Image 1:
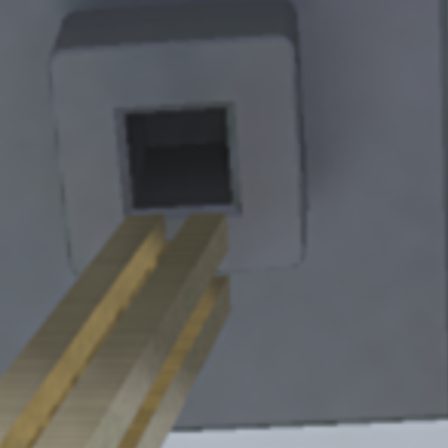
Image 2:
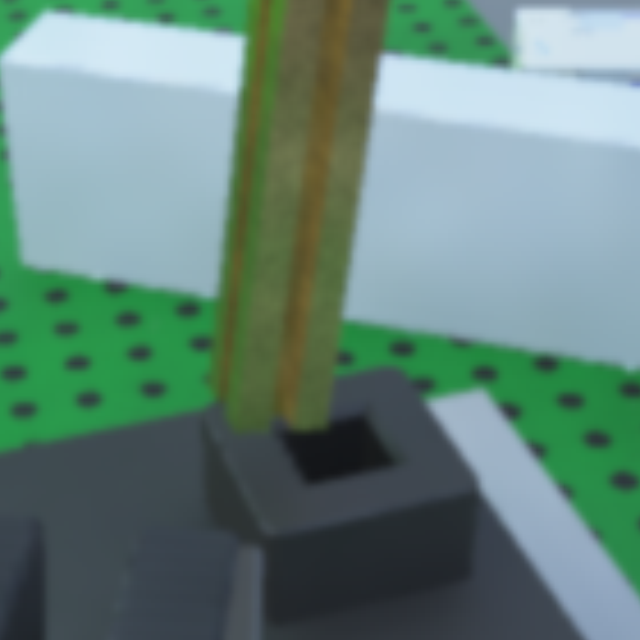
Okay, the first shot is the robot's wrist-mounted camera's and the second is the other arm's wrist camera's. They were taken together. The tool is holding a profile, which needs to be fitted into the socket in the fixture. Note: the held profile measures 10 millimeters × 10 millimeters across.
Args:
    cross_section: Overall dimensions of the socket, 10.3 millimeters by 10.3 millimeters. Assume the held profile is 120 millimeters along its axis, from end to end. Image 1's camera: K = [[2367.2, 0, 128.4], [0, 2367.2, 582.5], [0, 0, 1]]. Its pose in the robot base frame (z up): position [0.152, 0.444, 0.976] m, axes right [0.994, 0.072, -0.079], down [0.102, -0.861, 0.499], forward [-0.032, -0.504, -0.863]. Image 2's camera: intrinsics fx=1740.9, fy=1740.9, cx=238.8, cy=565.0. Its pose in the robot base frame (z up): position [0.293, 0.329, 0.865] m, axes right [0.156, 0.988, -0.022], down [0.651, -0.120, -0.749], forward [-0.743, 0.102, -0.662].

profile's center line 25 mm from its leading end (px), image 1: (138,327)
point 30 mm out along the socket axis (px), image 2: (341,198)
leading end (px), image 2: (266,406)
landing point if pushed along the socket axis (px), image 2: (266,457)

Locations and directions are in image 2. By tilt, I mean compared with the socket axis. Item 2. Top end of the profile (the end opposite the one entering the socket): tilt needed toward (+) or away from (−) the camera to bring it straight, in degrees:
7.3°

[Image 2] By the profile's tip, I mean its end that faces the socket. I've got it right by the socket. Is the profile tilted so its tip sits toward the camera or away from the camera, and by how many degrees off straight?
Tip toward the camera, 7.3°

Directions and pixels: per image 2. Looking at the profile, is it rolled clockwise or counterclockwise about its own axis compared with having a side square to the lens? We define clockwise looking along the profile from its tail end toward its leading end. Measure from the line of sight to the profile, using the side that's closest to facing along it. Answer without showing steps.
counterclockwise

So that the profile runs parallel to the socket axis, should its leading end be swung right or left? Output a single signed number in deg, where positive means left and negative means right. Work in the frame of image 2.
-6.9

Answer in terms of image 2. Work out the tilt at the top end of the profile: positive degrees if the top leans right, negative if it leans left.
+6.9°
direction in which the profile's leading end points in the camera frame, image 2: [-0.10, 0.82, 0.56]

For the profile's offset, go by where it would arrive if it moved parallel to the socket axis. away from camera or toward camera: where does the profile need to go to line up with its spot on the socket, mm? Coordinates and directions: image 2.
away from camera, 3 mm
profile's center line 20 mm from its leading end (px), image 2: (288,231)

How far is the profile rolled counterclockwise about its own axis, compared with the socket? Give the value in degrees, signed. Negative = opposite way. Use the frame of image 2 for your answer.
-1.0
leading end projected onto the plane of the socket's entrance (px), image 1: (183,237)
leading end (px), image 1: (179,262)
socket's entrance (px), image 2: (337,442)
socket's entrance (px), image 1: (178,162)
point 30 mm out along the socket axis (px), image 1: (158,277)

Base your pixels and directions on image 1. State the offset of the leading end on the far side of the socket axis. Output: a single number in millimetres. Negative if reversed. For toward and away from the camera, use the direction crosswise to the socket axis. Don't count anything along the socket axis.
+8
